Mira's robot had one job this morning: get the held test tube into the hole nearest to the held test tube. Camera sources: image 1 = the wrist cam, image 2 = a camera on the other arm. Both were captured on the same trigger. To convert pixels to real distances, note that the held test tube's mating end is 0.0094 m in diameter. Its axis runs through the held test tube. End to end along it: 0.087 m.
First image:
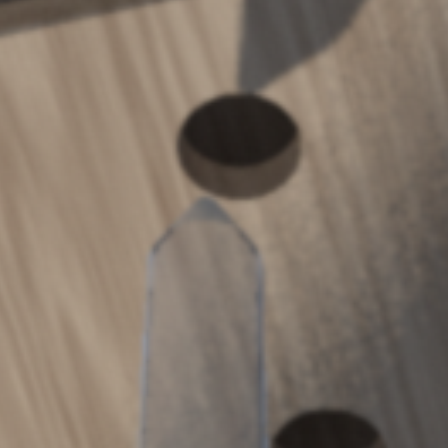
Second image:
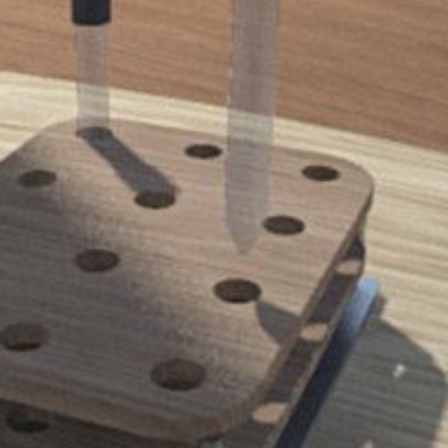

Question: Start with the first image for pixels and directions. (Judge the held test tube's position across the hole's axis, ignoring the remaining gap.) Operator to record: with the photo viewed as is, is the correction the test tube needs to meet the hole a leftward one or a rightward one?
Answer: Rightward
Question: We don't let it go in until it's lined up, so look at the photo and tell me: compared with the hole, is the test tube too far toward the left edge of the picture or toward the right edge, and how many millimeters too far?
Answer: Toward the left edge, 3 mm
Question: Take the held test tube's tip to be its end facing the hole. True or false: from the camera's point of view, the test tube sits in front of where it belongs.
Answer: False
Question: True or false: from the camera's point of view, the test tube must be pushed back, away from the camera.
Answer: False
